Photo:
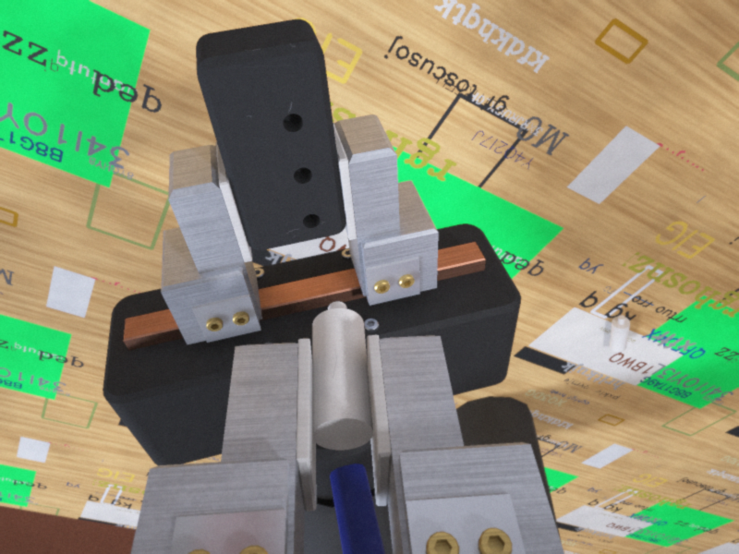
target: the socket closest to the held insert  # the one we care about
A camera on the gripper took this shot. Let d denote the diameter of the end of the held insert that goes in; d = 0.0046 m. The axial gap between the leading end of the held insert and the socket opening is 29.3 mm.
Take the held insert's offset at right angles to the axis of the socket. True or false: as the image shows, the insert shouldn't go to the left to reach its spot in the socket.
False
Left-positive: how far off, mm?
-0.6 mm
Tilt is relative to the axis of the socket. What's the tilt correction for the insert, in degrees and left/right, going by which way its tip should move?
9° left
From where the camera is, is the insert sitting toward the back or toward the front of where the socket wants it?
back
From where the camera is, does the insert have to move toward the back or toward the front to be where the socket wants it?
front
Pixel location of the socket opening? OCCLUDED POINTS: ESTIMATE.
(311, 221)
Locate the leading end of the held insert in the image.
(337, 307)
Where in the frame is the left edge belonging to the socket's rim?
(303, 223)
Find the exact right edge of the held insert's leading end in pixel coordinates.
(346, 306)
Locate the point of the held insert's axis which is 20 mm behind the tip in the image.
(340, 374)
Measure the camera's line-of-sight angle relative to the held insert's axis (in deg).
47
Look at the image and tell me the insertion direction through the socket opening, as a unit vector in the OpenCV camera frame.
[-0.23, -0.67, 0.70]
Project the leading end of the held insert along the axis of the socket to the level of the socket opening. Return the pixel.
(317, 234)
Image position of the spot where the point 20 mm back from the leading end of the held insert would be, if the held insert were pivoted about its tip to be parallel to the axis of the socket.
(354, 371)
